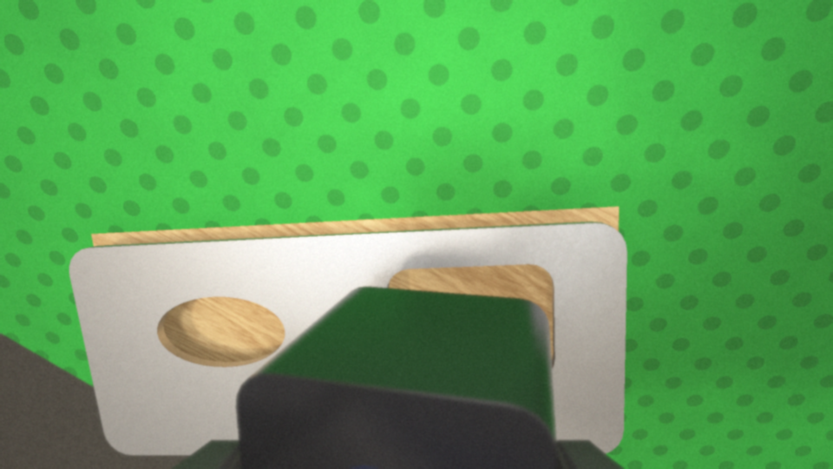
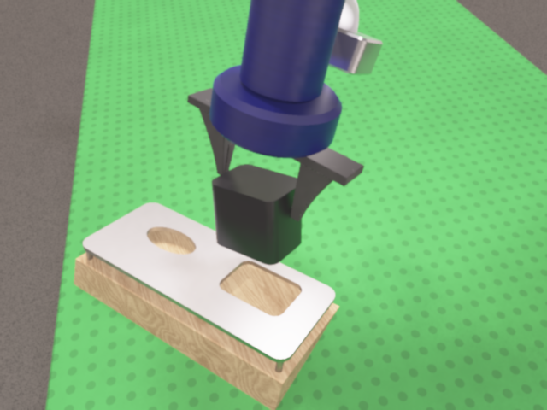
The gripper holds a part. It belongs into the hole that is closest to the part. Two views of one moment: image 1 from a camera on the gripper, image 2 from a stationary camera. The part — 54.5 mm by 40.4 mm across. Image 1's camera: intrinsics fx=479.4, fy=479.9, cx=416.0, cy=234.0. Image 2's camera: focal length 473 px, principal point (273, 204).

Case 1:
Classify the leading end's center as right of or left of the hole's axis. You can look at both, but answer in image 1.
Left

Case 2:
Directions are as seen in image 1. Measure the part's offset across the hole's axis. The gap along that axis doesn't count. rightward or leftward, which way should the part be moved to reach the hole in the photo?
rightward

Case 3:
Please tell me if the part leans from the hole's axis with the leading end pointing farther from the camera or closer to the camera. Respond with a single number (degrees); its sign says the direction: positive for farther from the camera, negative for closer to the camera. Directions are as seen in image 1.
0

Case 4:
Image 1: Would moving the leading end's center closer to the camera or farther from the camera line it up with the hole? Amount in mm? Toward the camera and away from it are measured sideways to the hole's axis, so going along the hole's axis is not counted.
Farther, 3.6 mm

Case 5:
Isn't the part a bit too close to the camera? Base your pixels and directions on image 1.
Yes

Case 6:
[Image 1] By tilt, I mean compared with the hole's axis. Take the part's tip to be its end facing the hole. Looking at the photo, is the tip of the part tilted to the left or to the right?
To the right.

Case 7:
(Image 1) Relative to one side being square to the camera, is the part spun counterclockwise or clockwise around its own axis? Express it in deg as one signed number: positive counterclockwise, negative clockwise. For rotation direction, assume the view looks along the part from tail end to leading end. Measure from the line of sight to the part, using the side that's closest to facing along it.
20

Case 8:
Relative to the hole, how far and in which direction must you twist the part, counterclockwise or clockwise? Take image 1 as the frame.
Twist it 4° counterclockwise.

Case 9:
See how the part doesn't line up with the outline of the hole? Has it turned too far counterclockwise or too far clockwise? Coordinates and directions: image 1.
clockwise

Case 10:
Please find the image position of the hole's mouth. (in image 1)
(470, 325)

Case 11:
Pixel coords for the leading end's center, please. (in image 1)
(440, 364)

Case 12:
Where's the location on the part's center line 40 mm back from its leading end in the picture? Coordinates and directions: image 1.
(398, 463)

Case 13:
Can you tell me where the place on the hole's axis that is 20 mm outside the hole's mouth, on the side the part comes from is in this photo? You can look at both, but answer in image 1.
(471, 351)

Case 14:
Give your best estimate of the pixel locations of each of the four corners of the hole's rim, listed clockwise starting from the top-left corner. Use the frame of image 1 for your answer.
(384, 269), (554, 263), (555, 380), (394, 382)

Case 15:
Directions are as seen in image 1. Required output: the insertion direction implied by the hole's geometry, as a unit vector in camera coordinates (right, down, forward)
[0.10, -0.20, 0.97]

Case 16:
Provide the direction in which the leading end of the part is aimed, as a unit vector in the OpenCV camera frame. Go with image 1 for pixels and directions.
[0.24, -0.20, 0.95]

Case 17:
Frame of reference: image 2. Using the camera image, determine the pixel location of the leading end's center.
(259, 241)

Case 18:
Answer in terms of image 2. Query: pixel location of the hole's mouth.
(260, 286)

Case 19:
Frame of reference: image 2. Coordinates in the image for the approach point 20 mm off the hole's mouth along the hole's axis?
(263, 266)

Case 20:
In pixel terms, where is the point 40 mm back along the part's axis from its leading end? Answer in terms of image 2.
(257, 192)

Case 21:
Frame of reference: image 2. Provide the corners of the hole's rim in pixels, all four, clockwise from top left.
(214, 285), (246, 257), (305, 287), (277, 320)

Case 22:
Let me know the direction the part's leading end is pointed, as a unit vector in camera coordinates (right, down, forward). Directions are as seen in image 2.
[0.02, 0.88, 0.48]

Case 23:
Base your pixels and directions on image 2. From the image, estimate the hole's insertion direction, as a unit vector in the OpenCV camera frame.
[-0.11, 0.83, 0.55]

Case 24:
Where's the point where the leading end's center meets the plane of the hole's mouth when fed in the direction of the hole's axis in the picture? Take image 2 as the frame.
(254, 278)

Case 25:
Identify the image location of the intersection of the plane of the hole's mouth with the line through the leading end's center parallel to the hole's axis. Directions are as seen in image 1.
(445, 314)

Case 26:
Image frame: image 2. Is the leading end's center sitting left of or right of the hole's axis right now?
Left

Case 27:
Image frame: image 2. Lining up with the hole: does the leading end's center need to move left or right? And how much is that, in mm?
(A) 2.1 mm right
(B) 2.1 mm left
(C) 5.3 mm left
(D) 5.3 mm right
D
